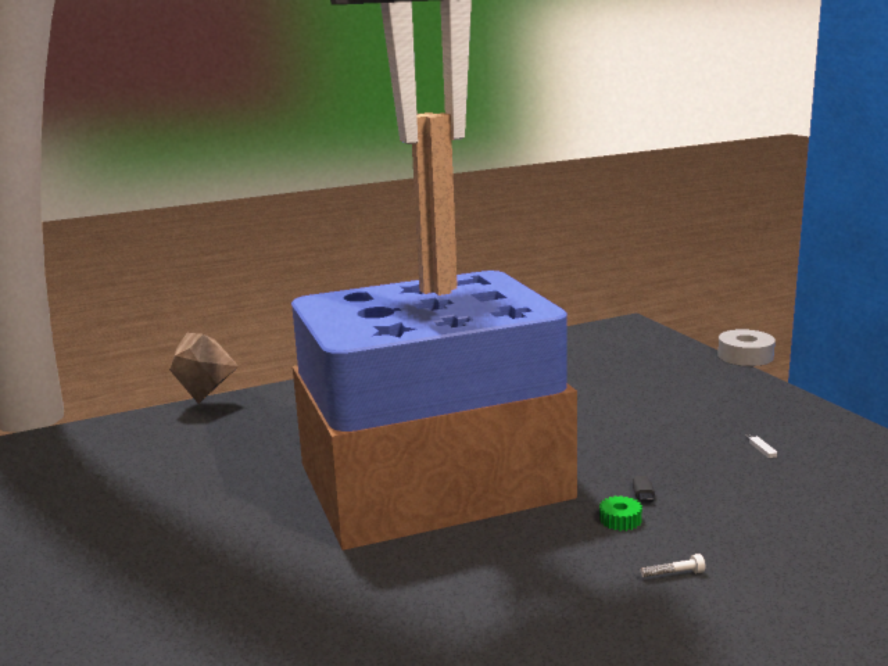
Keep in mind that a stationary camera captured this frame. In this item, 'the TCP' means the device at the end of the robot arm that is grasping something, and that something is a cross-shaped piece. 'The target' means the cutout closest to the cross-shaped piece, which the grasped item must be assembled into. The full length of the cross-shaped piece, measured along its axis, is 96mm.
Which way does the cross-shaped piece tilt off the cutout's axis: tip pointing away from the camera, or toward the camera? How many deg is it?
0°

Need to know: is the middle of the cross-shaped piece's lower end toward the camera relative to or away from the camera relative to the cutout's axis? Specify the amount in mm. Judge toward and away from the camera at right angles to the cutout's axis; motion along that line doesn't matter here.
Hard to tell from this view: probably between 4.0 mm toward and 7.0 mm away. A closer look or another angle would help.

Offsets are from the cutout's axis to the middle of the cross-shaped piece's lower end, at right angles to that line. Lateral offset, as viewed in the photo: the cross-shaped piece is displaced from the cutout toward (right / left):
Left

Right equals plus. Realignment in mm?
7.6 mm

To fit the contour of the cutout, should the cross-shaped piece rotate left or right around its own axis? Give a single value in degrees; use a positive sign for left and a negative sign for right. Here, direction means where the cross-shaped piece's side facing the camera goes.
+2

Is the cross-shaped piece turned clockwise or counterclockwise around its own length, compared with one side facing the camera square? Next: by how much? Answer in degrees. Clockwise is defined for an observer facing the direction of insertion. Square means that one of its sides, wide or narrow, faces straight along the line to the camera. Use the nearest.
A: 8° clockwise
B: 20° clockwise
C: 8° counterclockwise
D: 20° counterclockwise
D
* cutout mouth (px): (453, 320)
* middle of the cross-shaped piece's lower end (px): (438, 290)
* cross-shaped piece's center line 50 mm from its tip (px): (434, 201)
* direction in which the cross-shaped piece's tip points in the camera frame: [0.04, 0.94, 0.33]
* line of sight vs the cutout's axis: 71°
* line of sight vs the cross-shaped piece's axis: 73°
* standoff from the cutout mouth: 18.6 mm
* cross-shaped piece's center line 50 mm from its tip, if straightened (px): (434, 201)
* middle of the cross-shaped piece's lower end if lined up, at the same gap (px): (452, 289)
